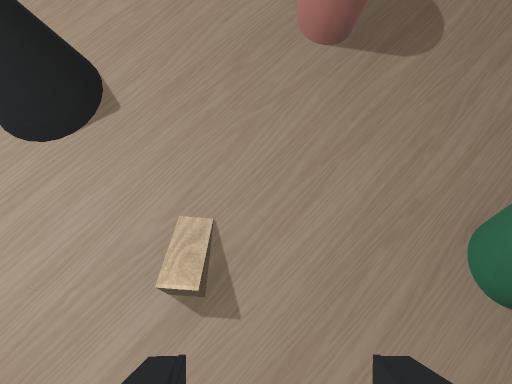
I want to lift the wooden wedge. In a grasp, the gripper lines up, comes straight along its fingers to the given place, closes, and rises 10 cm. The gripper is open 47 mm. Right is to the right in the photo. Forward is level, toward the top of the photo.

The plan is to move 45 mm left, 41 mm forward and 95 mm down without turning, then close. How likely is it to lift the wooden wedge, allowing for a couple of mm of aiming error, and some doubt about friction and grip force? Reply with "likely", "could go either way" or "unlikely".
unlikely
